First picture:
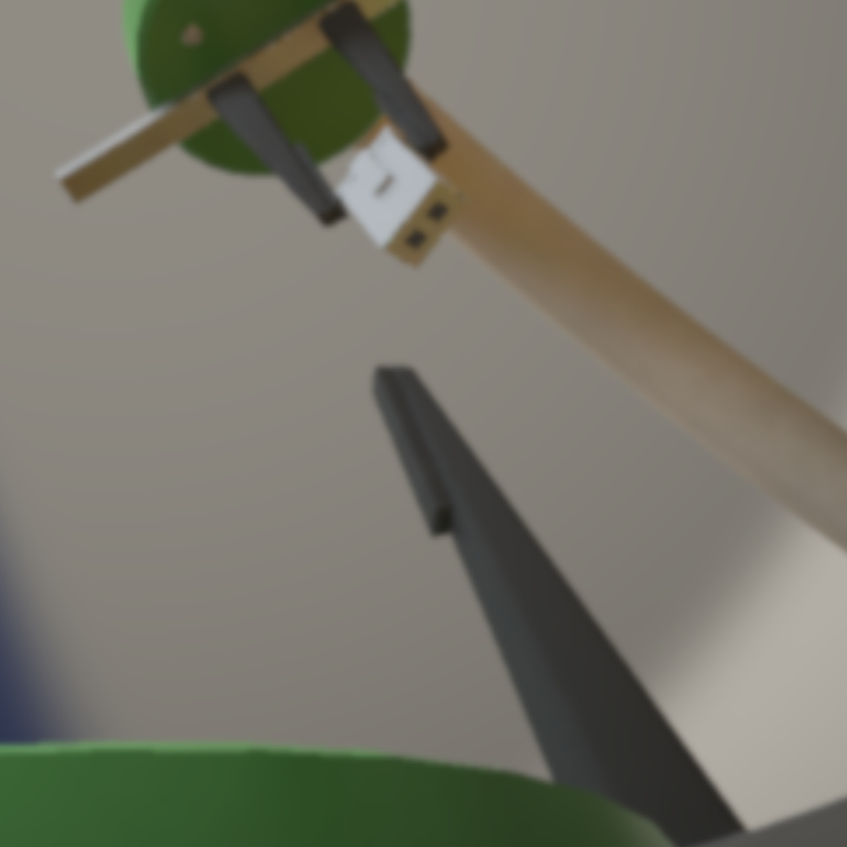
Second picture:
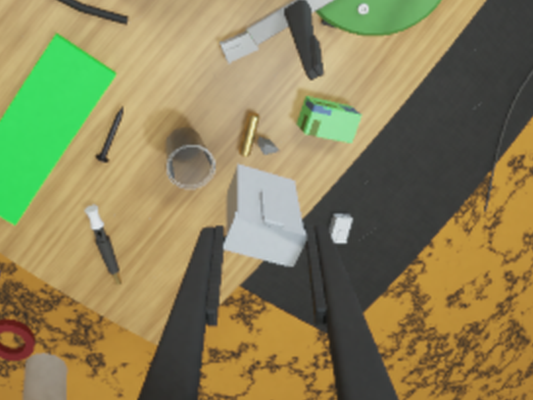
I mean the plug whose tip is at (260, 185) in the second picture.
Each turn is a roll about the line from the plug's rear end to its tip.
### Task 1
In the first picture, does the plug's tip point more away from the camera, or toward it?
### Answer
Toward
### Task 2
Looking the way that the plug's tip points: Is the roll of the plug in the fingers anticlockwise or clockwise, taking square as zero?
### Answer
Clockwise
